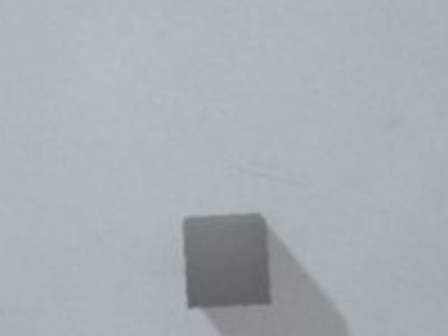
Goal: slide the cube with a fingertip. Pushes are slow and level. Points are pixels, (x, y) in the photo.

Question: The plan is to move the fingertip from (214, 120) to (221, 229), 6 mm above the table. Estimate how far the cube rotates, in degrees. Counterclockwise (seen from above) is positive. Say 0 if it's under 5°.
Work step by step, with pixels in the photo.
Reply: In the photo, it goes mostly down.
The center of mass is at (224, 258). Projected to the push's height, it's at (223, 254).
The push's line passes through the center of mass.
Pushing down, through the center of mass, slides it with almost no turn.
Answer: 0
